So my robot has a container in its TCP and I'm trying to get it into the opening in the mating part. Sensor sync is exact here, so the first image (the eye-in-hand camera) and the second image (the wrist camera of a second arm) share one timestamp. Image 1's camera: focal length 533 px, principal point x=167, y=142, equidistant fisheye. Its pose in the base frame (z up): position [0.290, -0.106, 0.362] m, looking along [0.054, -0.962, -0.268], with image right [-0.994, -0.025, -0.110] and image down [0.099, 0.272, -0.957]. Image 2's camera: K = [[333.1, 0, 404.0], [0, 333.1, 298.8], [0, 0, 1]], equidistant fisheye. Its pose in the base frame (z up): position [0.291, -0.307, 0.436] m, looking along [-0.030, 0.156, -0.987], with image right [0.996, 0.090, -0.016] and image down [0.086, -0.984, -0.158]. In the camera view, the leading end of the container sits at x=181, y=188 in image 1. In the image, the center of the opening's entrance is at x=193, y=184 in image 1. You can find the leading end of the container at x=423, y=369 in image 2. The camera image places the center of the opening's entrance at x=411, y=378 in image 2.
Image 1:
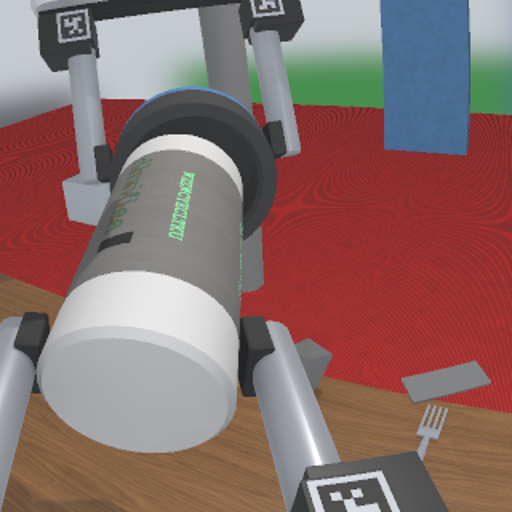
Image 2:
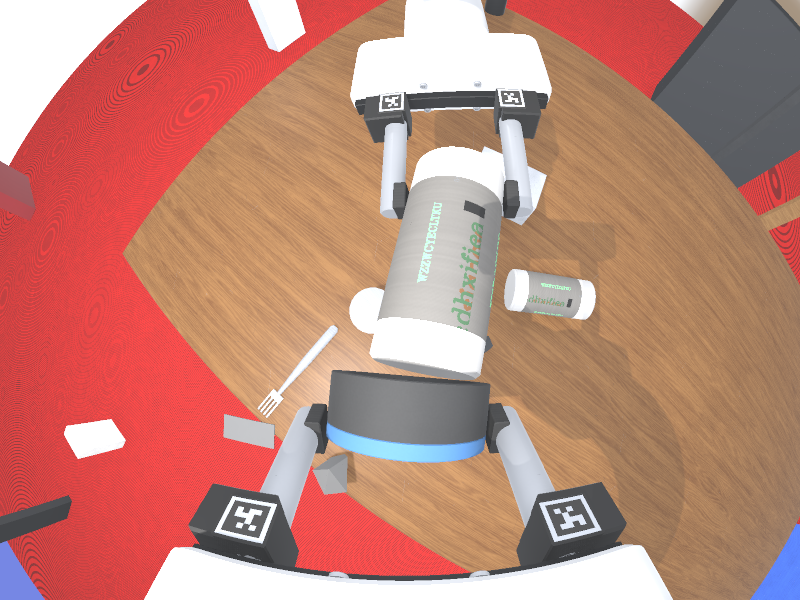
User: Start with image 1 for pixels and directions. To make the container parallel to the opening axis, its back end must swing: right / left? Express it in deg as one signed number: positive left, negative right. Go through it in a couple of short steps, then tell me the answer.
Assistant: Leading end at x=181, y=188
50 mm back along its center line: x=165, y=260
If it were straight, that would be at x=181, y=248
The difference has a component of 17.2 px left
At about 3.0 px/mm, that's 17.2 / 3.0 = 5.7 mm
Its back end leans asin(5.7 / 50) = 7° that way, so its leading end points right
=> -7

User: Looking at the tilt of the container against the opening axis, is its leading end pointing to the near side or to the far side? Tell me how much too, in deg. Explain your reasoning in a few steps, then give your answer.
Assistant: If it were straight, the container would be seen about 23° from end-on
It's seen about 30° from end-on
Its back end leans 30 - 23 = 7° to the far side, so its leading end points to the near side
=> near side, 7 degrees
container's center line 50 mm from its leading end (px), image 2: x=443, y=269
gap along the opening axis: 4.2 mm
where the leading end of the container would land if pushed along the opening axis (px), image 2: x=422, y=379
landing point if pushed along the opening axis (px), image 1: x=181, y=184
